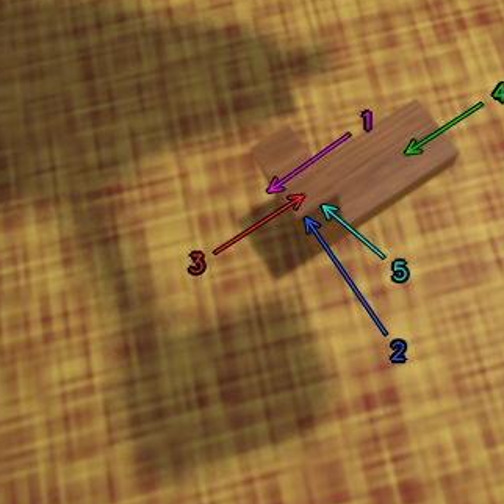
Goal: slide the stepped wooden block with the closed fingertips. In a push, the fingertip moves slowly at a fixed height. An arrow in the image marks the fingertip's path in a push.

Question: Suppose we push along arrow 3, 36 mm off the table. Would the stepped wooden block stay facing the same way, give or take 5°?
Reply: Yes.
